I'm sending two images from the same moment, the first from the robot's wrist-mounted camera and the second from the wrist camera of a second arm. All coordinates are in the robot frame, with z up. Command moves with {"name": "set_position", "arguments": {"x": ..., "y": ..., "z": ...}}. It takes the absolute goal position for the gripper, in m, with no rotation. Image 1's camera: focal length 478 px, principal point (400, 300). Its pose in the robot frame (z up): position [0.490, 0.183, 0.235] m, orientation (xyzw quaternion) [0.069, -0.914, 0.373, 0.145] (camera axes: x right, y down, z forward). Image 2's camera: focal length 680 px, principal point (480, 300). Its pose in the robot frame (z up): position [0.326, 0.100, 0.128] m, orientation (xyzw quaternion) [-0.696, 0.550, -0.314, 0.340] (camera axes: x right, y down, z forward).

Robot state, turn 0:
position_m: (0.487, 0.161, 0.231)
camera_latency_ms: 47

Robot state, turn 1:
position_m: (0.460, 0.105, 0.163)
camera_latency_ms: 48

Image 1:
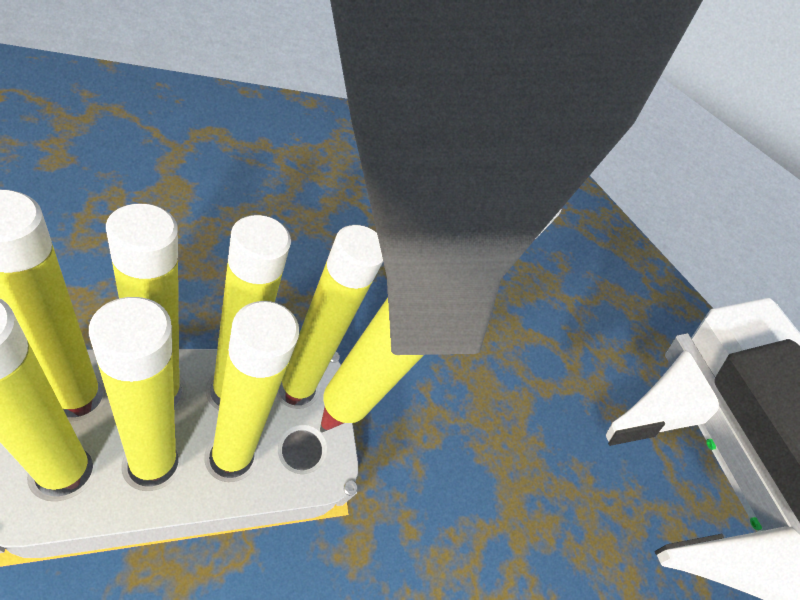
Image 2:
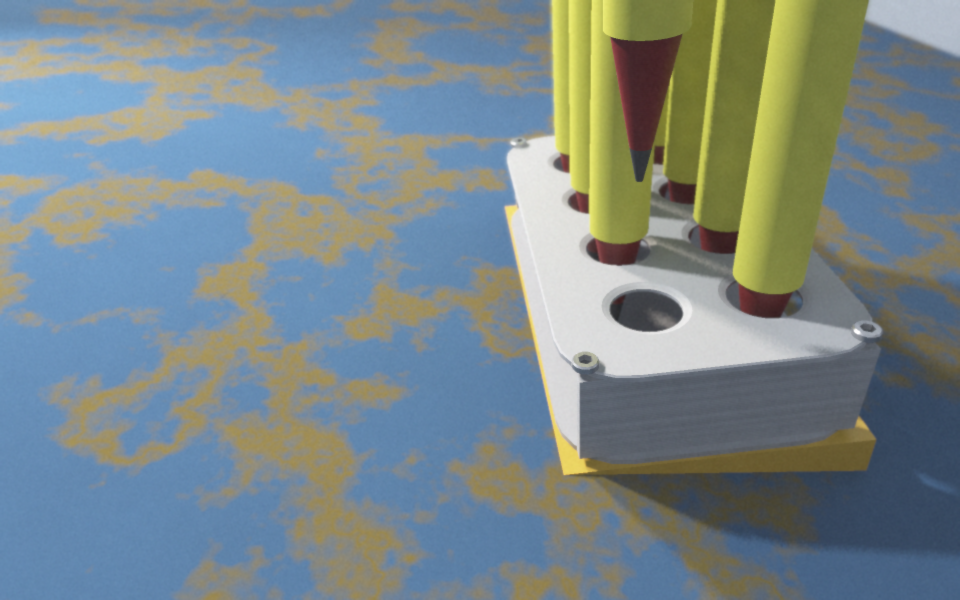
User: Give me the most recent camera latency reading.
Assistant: 48 ms
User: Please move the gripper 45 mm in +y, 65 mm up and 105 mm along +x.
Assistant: {"name": "set_position", "arguments": {"x": 0.565, "y": 0.150, "z": 0.228}}
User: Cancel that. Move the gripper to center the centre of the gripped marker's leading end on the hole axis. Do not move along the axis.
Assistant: {"name": "set_position", "arguments": {"x": 0.461, "y": 0.102, "z": 0.164}}
